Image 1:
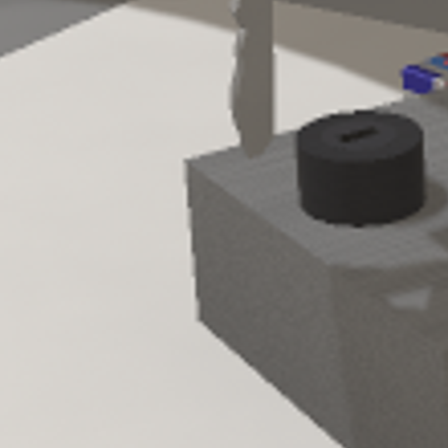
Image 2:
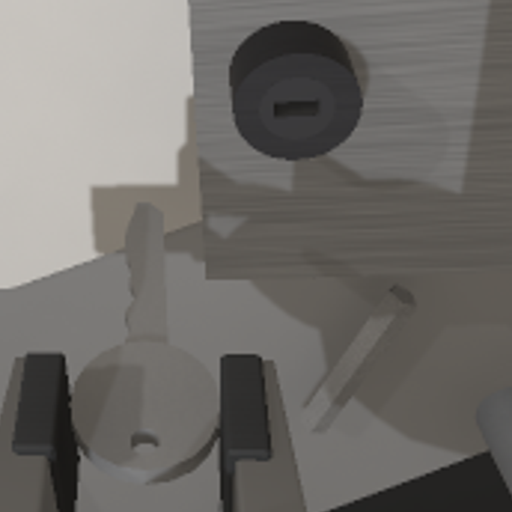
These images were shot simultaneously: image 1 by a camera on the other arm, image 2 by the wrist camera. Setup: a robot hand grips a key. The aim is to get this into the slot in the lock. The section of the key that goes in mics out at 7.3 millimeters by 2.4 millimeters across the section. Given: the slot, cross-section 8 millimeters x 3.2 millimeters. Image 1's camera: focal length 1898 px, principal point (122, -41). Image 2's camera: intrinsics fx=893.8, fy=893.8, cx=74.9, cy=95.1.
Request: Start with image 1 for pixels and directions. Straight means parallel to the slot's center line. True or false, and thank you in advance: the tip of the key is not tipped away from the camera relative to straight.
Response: False
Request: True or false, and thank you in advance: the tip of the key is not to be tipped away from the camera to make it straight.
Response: True
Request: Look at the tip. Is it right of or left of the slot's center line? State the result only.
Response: Left
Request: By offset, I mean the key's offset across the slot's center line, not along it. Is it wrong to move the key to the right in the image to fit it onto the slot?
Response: No
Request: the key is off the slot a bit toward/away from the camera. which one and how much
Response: toward, 25.9 mm
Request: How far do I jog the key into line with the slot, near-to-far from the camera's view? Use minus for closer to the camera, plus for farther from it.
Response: +25.9 mm
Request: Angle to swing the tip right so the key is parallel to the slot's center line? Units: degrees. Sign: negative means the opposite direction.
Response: +3.2
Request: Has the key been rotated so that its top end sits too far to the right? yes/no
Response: yes
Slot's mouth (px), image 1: (358, 135)
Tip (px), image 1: (251, 154)
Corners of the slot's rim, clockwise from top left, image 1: (334, 137), (373, 127), (382, 132), (344, 143)
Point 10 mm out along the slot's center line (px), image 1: (355, 82)
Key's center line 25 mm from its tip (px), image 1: (249, 13)
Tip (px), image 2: (142, 207)
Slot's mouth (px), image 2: (297, 108)
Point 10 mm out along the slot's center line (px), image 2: (304, 140)
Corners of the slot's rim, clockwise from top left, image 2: (274, 102), (320, 100), (319, 114), (274, 117)
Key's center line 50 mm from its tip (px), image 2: (145, 453)
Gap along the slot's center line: 8.8 mm
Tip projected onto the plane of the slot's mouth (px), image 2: (144, 177)
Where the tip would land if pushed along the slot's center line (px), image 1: (255, 203)
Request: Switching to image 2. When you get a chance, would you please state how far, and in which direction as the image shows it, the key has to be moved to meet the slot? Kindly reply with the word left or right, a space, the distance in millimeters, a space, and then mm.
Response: right 28.9 mm
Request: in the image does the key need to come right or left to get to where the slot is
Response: right
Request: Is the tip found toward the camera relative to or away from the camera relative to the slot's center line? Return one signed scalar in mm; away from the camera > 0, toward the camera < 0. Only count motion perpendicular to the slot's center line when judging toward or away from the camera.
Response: +13.2
